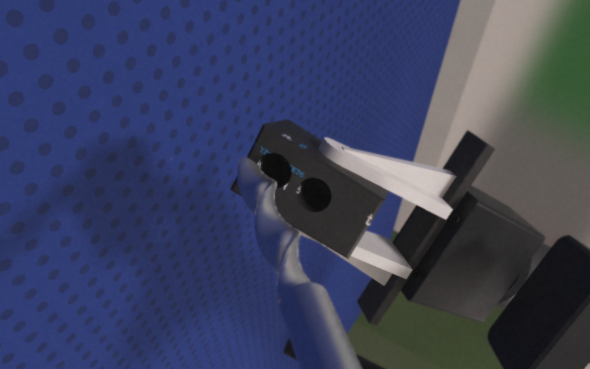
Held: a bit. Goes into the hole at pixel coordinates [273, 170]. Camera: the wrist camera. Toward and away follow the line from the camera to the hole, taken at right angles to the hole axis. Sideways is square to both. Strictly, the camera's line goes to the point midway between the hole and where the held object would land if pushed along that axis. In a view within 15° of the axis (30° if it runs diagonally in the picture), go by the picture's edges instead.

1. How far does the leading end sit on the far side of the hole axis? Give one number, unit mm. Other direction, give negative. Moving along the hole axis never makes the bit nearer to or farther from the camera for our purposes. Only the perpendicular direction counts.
6.1
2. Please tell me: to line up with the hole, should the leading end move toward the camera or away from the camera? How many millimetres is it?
toward, 6.1 mm
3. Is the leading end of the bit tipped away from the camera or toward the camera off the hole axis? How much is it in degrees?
away, 17 deg
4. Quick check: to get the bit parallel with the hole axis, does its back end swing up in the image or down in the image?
up
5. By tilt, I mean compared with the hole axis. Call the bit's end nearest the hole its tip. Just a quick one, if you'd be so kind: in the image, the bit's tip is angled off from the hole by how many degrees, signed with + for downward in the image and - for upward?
-28°
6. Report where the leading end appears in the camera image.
[252, 170]
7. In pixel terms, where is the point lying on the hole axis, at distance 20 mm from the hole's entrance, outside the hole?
[256, 179]
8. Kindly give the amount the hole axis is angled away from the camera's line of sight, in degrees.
19 deg
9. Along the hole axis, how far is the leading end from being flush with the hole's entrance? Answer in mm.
3.7 mm
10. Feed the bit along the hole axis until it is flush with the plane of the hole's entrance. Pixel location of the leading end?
[255, 169]
